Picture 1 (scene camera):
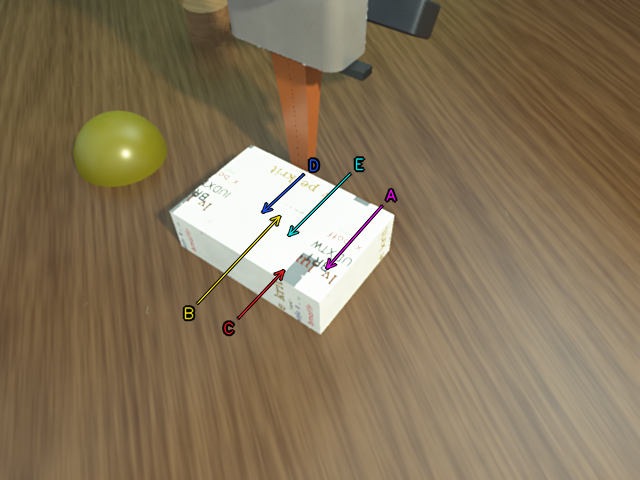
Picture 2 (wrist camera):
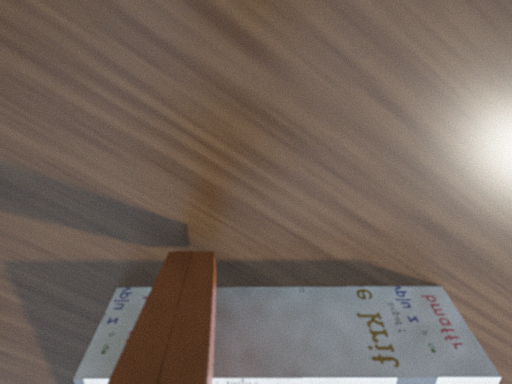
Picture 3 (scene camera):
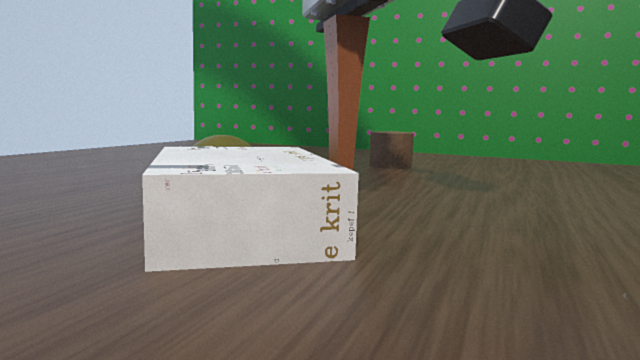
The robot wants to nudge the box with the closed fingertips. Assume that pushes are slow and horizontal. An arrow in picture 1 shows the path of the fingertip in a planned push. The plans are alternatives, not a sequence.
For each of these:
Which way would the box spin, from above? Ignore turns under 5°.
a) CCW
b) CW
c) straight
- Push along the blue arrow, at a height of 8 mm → a
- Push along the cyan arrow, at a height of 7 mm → c
